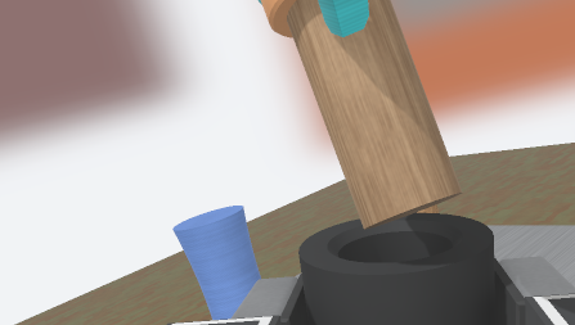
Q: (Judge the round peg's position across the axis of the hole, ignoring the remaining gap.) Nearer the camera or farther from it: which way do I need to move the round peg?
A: Farther from it.
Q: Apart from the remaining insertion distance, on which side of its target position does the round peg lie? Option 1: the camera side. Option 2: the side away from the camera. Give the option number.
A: 1
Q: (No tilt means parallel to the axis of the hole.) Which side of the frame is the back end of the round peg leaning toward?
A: Left
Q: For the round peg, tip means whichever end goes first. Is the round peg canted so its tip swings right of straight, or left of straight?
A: Right
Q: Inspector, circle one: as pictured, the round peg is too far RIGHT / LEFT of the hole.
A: Right
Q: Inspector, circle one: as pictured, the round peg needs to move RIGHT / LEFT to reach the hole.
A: Left
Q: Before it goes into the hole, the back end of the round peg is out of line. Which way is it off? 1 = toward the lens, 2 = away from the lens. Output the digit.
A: 2
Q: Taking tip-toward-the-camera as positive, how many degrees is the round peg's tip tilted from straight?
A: 18.0 degrees
